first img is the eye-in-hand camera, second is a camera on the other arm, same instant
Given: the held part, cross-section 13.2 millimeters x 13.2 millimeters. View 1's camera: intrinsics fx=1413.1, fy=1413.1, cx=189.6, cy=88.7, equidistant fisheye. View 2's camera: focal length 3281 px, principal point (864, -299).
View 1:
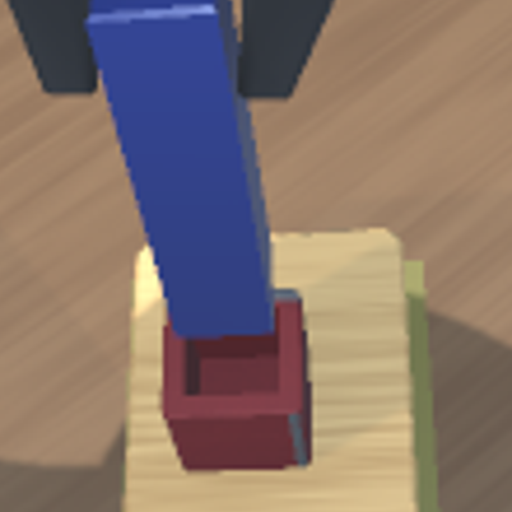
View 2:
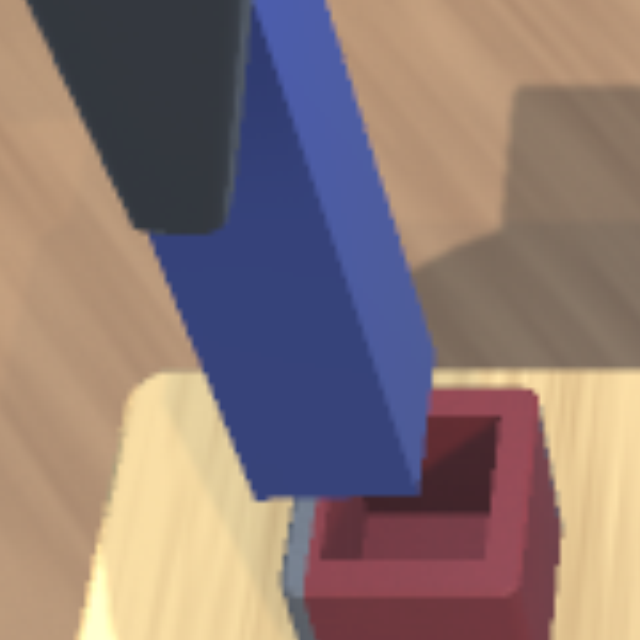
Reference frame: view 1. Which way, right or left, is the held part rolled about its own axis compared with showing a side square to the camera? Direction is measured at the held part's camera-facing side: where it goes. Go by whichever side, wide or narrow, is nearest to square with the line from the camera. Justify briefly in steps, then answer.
Across its bottom, its midline runs from (182, 298) to (269, 293)
Square to the camera, that would run from (182, 305) to (268, 286)
So it's rolled about 11° left
Final answer: Left

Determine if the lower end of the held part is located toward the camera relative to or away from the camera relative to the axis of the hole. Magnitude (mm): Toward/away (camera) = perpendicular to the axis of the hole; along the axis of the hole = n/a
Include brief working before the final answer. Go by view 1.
View 1: bottom at (225, 296), hole at (231, 351)
View 2: bottom at (347, 429), hole at (411, 487)
Let g be the gap along the axis, d the offset away from view 1's camera, and s the offset to the right in view 1
s ≈ 1.0 mm
In view 1 it looks 7.5 mm out along the axis: 0.46 g + 0.89 d = 7.5
In view 2 it looks -3.9 mm across the axis (right is positive): -0.99 d + 0.1 s = -3.9
Solving: g = 8.5 mm, d = 4.0 mm
Final answer: Away, 4.0 mm

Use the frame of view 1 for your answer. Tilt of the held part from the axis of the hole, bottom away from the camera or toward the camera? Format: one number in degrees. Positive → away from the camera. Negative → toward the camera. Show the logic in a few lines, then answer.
Bottom at (225, 296)
50 mm back along its center line: (172, 56)
If it were straight, that would be at (172, 73)
The difference has a component of 17.0 px away from the camera
At about 7.13 px/mm, that's 17.0 / 7.13 = 2.4 mm
Its back end leans asin(2.4 / 50) = 3° that way, so its bottom points toward the camera
Final answer: -3

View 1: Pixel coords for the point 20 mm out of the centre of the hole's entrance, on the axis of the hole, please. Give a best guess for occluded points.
(214, 282)

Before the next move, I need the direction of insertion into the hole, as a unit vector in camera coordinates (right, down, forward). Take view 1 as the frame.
[0.14, 0.60, 0.79]

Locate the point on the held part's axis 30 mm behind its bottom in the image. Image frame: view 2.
(270, 212)

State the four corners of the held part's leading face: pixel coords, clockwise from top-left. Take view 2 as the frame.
(284, 368), (428, 363), (413, 492), (264, 497)

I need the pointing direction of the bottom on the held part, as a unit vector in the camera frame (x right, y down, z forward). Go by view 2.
[0.08, 0.70, 0.71]

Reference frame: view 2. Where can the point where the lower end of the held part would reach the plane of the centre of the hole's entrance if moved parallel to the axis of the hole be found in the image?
(362, 486)

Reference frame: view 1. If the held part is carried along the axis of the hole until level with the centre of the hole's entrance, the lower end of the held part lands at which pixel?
(232, 325)
